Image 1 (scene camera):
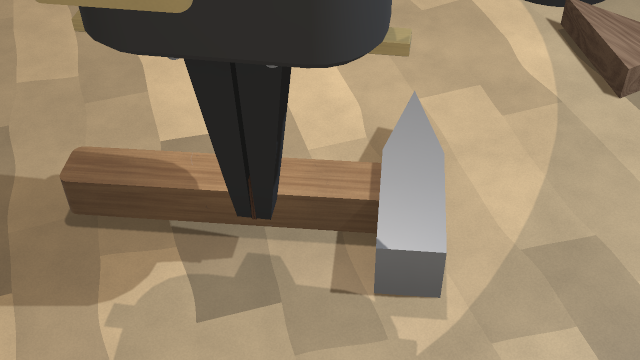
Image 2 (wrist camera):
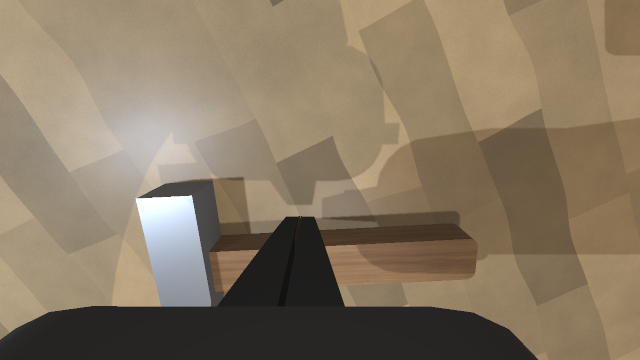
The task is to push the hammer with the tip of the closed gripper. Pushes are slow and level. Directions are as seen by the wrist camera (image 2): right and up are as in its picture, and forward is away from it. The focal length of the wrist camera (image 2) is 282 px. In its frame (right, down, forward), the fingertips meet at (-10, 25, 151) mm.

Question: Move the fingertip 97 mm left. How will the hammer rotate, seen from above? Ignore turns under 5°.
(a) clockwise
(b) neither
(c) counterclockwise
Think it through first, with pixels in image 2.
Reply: The push goes from (300, 226) to (119, 227).
In image 2, it goes mostly left.
The center of mass is at (204, 260). Projected to the push's height, it's at (196, 270).
The push's line passes above the center of mass.
Pushing left, above the center of mass, turns it counterclockwise.
Answer: c

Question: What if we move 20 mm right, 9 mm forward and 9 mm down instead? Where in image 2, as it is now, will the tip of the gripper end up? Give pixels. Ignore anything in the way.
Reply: (336, 240)

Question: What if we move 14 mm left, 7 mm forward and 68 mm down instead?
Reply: (276, 346)
